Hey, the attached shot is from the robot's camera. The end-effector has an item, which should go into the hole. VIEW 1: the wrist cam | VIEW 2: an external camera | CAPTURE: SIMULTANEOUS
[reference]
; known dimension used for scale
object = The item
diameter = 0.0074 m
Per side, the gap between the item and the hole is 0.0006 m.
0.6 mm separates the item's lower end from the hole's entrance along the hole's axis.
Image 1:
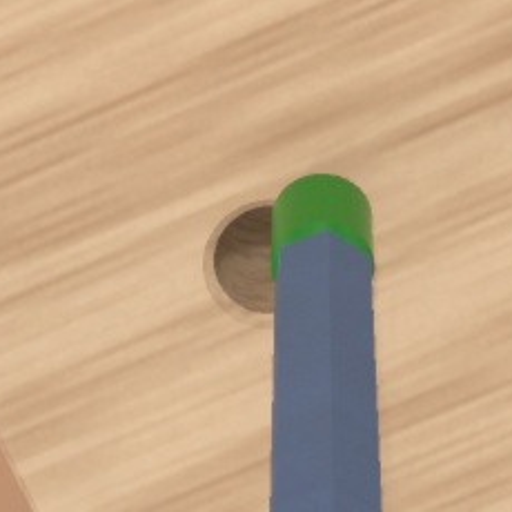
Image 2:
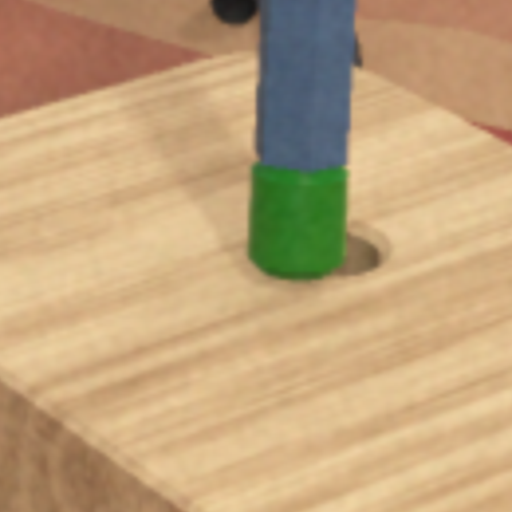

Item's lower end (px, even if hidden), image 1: (322, 210)
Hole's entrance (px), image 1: (271, 264)
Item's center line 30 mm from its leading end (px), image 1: (324, 458)
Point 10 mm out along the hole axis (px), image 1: (276, 319)
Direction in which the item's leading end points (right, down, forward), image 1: [0.03, -0.38, 0.92]
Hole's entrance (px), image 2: (324, 245)
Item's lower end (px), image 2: (295, 269)
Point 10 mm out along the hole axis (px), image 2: (331, 126)
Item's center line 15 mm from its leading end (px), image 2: (304, 76)
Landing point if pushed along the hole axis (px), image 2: (294, 276)
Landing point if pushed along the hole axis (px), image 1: (321, 207)

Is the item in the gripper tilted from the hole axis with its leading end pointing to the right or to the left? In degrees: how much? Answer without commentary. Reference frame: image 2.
Right, 1°

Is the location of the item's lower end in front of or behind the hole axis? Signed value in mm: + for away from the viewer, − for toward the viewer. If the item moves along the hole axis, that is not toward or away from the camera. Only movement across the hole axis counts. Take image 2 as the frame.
-5

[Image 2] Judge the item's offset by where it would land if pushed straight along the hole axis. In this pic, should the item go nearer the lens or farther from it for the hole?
Farther

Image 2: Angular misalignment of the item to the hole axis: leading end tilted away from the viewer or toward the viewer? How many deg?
Toward, 10°

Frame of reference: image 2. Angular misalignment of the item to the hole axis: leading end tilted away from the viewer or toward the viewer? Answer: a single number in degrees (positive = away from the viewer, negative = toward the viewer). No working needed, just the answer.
-10

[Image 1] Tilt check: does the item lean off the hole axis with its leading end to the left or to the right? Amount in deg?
Right, 3°

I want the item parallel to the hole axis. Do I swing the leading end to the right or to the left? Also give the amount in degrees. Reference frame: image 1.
Left, 3°
